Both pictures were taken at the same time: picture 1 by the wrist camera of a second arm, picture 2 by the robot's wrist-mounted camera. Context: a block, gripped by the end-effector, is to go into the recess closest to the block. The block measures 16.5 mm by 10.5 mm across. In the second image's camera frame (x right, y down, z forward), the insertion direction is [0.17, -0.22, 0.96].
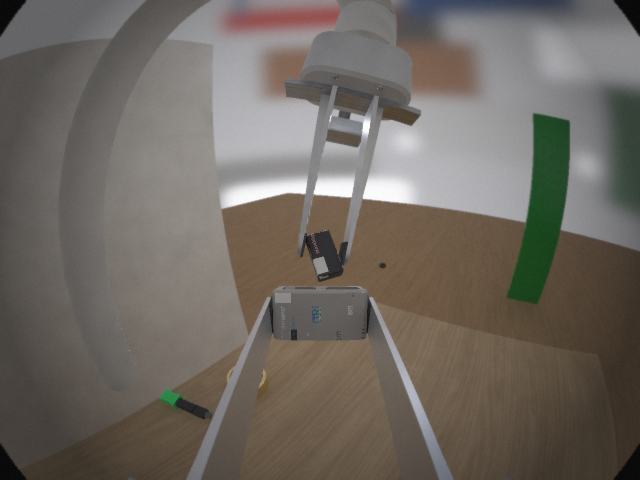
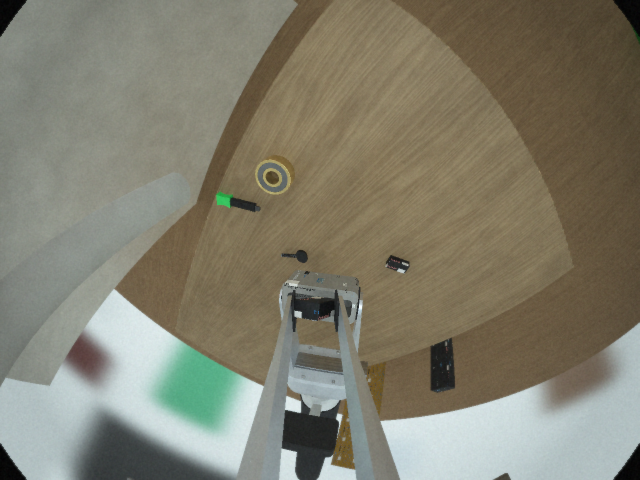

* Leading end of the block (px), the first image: (331, 276)
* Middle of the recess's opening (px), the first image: (342, 288)
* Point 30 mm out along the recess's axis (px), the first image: (342, 239)
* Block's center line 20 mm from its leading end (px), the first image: (321, 249)
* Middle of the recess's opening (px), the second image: (337, 308)
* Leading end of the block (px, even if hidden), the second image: (327, 305)
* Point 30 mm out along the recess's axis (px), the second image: (331, 331)
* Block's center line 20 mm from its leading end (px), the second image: (313, 308)
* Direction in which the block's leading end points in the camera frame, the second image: [0.43, 0.16, 0.89]
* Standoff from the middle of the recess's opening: 6.9 mm
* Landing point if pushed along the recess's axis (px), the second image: (328, 300)
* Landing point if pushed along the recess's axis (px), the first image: (331, 287)

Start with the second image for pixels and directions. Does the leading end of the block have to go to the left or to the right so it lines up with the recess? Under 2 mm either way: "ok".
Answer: Right

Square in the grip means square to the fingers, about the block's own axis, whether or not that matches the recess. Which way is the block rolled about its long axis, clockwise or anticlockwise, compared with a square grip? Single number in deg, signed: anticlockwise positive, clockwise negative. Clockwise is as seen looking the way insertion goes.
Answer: -6

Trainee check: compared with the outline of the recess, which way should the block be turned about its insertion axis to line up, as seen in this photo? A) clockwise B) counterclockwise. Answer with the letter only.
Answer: A

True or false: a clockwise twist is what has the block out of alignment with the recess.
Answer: False

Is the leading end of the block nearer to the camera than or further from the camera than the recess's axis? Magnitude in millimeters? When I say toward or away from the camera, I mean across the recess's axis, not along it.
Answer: 4.1 mm nearer

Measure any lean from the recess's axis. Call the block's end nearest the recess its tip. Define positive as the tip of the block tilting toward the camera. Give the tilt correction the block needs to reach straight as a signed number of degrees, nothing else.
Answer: 18

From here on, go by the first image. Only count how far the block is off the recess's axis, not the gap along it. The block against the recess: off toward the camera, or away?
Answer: away

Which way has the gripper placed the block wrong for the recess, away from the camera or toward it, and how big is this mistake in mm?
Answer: Away from the camera, 4.6 mm.
